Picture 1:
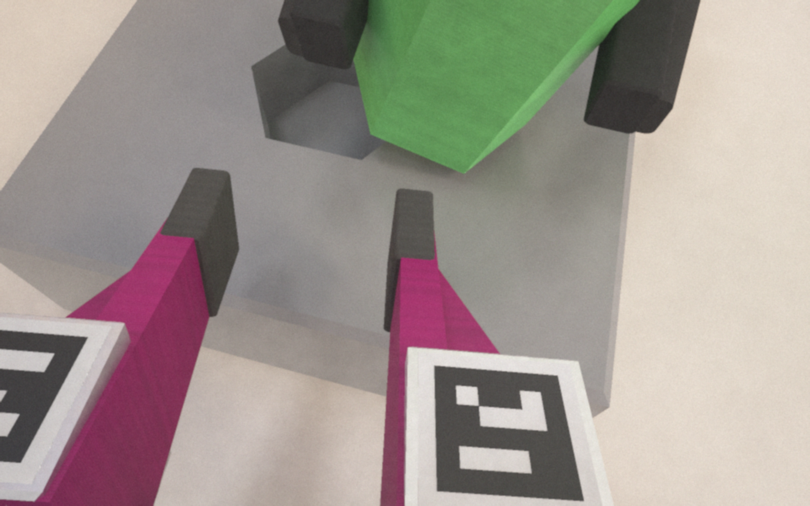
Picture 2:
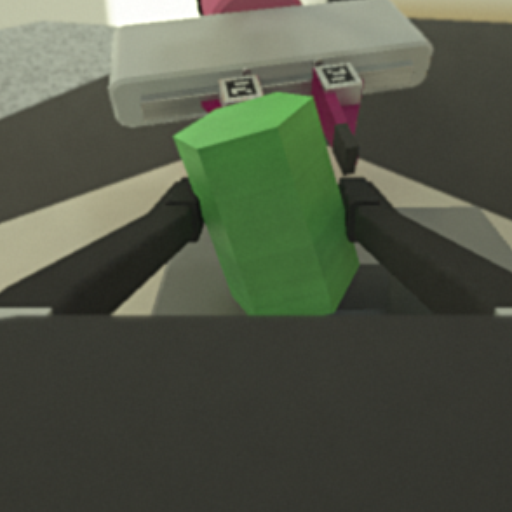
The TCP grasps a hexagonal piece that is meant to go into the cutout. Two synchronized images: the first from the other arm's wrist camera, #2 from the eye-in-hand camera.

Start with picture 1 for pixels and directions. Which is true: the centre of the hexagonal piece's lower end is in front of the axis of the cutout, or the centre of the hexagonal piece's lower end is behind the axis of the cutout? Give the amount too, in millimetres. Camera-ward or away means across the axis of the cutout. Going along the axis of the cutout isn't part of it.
in front, 7.6 mm
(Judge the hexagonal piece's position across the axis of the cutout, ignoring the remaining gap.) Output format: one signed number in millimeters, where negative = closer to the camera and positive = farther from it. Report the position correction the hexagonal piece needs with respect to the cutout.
7.6
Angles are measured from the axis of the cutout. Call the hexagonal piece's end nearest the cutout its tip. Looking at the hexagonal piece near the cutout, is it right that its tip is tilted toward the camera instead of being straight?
No
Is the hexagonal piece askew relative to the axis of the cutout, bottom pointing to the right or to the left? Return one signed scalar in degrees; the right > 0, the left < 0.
-14.6
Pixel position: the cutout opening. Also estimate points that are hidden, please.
x=340, y=85
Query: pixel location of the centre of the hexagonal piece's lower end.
x=440, y=86
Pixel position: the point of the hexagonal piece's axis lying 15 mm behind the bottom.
x=467, y=40
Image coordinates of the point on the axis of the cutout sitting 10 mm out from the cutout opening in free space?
x=336, y=51
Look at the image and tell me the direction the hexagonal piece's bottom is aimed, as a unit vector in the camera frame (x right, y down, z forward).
[-0.28, 0.31, 0.91]
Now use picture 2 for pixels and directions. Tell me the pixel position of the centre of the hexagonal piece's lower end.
x=295, y=280
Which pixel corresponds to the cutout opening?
x=370, y=303
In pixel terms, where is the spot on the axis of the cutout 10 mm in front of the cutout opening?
x=372, y=277
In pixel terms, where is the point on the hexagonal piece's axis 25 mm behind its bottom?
x=271, y=208
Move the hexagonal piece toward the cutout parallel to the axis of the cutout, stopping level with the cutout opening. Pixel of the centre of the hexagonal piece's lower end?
x=294, y=301
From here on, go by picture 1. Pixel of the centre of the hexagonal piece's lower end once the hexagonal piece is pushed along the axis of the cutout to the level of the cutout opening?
x=437, y=111
